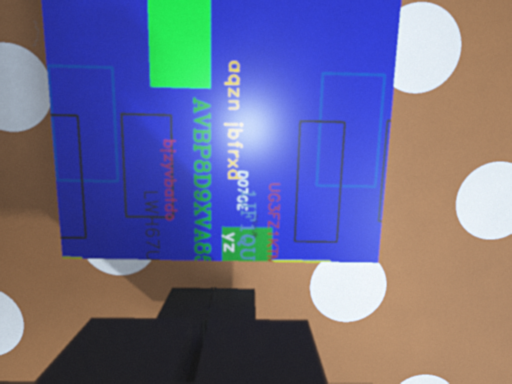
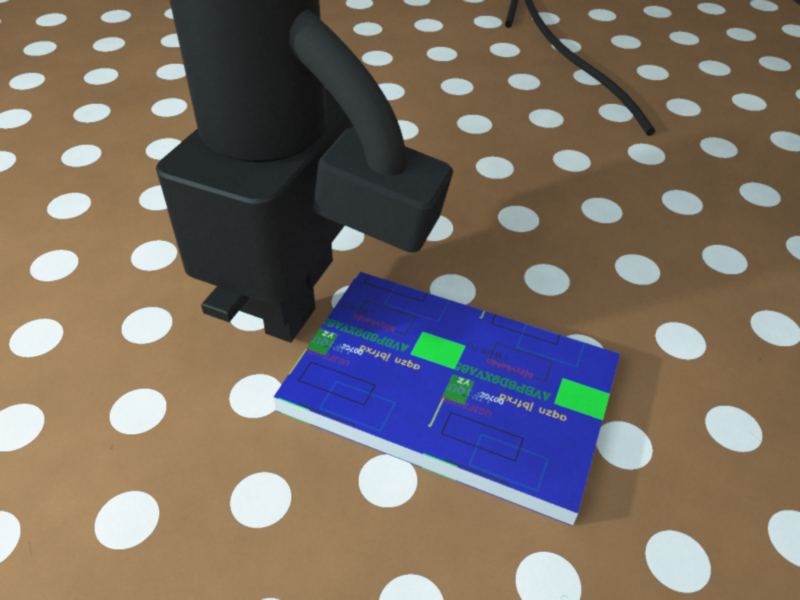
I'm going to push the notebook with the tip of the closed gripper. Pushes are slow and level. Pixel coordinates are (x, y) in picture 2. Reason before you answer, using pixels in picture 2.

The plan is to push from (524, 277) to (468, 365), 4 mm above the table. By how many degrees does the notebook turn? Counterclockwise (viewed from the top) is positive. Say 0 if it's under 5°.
Center of mass: (451, 381)
Looking along the push, its line passes 2 mm left of the center of mass.
That leaves almost no lever to turn it.
Answer: 0
